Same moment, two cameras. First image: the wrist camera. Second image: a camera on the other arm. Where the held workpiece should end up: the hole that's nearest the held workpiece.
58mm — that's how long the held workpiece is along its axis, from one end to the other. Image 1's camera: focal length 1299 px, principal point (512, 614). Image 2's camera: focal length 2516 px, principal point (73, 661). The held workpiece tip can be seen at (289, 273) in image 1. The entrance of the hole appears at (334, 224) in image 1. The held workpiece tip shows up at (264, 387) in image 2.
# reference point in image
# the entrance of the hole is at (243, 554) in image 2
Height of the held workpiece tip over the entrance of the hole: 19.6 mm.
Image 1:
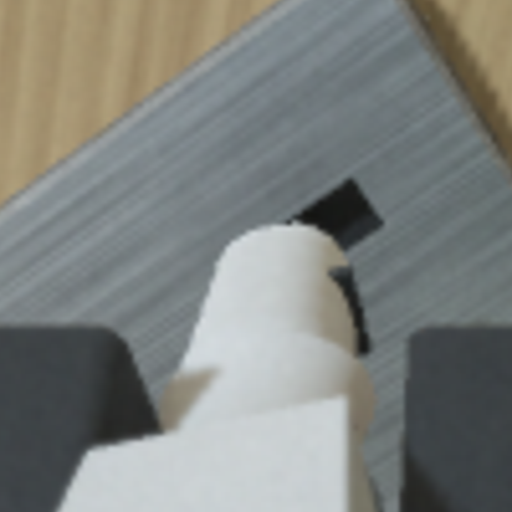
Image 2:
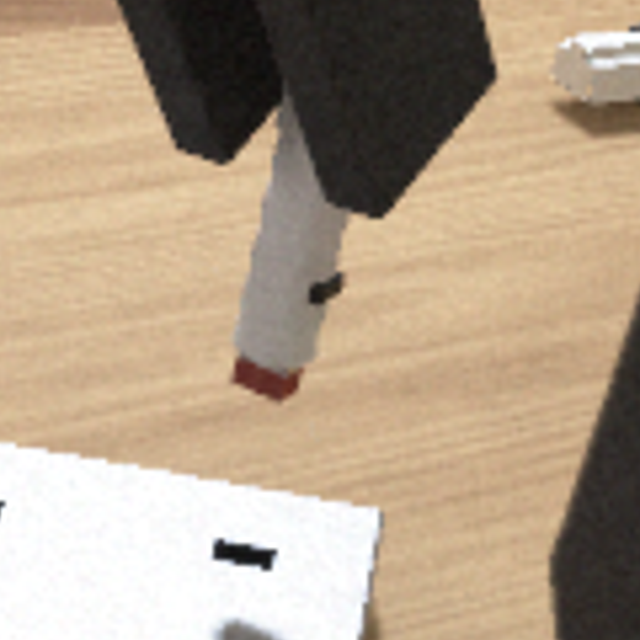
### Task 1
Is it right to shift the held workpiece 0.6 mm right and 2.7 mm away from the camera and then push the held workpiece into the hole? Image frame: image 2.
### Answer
Not yet. That move goes the wrong way. Tilt the held workpiece's back end 4° left, pivoting on its leading end. Turn it 22° counterclockwise, as seen from its back end. Shift the held workpiece 0.6 mm right and 2.7 mm toward the camera. Then guide it straight in.

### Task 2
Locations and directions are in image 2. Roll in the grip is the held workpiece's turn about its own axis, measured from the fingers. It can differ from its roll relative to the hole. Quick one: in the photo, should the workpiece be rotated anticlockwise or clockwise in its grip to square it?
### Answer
It should be rotated clockwise in its grip.

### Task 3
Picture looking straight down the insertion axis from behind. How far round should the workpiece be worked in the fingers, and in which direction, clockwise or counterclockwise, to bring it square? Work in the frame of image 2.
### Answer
10° clockwise

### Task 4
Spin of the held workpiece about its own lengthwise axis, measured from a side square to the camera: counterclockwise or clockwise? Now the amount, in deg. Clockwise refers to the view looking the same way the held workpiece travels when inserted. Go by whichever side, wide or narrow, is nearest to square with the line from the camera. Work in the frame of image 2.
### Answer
Hard to tell from this view: somewhere between 38° clockwise and 5° counterclockwise. I'd look again from closer, or from another side.
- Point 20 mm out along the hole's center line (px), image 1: (320, 301)
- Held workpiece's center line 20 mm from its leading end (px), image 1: (275, 357)
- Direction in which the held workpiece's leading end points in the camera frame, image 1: [-0.11, -0.47, 0.88]
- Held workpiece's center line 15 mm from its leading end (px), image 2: (293, 261)
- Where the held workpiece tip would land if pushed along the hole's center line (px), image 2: (240, 541)
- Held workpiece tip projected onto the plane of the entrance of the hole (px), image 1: (307, 202)

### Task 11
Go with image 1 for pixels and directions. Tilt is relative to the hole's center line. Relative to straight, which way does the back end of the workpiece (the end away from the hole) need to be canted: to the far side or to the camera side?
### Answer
Far side

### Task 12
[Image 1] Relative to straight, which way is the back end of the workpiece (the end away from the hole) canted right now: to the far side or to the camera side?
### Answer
Camera side
